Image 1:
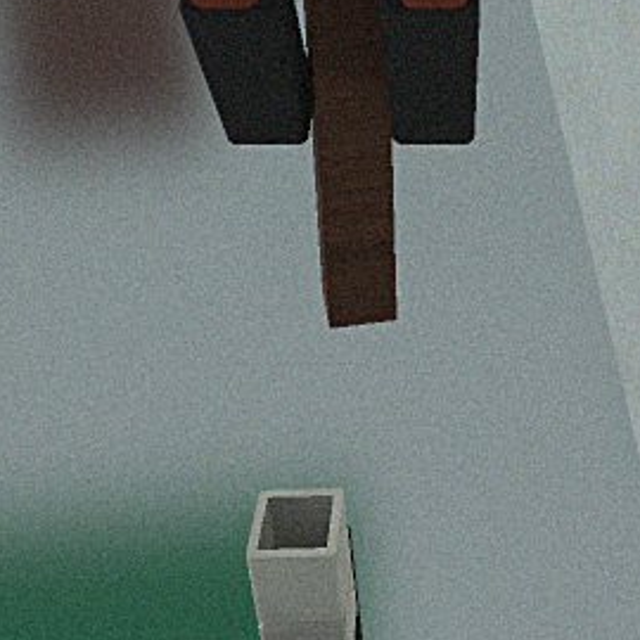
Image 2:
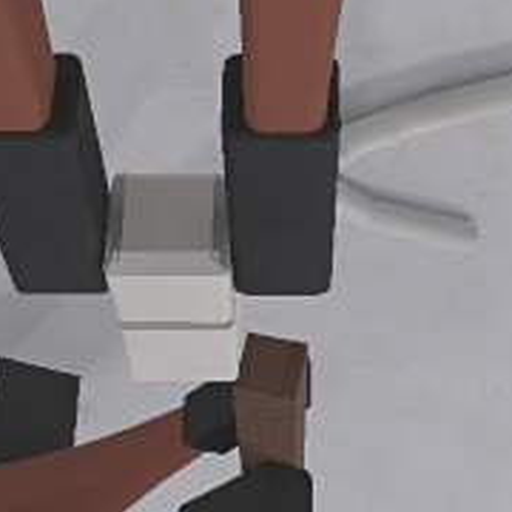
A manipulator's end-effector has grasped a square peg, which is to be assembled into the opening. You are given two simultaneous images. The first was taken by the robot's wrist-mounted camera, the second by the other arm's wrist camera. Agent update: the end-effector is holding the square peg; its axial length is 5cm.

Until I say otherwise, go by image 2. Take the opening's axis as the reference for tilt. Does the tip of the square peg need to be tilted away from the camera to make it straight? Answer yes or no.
yes
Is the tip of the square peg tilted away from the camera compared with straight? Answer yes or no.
no
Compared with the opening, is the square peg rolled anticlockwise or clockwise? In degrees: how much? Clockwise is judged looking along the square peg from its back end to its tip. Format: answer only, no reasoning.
12° anticlockwise
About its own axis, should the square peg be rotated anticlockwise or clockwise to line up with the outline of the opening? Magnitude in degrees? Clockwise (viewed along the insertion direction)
12° clockwise
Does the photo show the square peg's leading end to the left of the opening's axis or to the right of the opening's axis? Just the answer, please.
Right
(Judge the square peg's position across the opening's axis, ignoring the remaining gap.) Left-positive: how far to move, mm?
9.8 mm
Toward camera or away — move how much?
8.8 mm toward the camera.
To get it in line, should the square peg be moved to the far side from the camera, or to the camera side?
To the camera side, 8.8 mm.
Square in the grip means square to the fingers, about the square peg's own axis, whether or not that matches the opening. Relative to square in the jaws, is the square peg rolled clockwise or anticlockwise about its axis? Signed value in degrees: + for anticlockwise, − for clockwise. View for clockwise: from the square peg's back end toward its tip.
+12
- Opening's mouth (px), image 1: (296, 521)
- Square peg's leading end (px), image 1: (358, 305)
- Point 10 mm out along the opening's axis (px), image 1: (288, 464)
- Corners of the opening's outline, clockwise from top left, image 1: (267, 497), (333, 495), (326, 547), (256, 550)
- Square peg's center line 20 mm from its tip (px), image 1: (352, 165)
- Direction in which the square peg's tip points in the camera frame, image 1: [0.00, 0.90, 0.44]
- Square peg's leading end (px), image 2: (271, 365)
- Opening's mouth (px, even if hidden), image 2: (186, 333)
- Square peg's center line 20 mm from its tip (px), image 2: (272, 420)
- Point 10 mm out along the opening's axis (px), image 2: (192, 373)
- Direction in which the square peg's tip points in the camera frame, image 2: [0.01, -0.47, -0.88]
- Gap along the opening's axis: 27.8 mm
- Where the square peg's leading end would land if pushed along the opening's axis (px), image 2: (268, 257)
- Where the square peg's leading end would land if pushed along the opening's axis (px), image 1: (374, 470)
